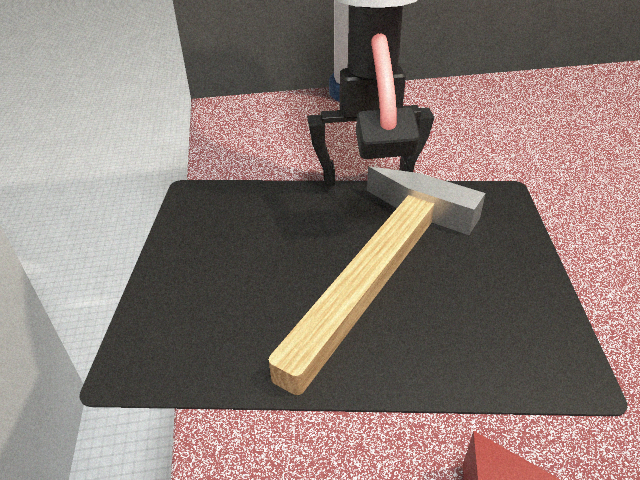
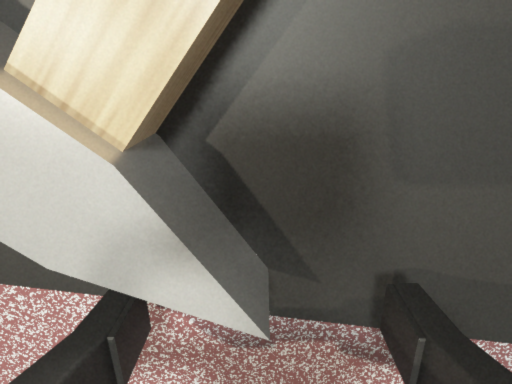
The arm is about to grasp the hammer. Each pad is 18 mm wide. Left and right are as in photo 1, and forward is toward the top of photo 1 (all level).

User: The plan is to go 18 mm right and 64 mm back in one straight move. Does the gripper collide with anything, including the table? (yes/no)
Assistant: yes
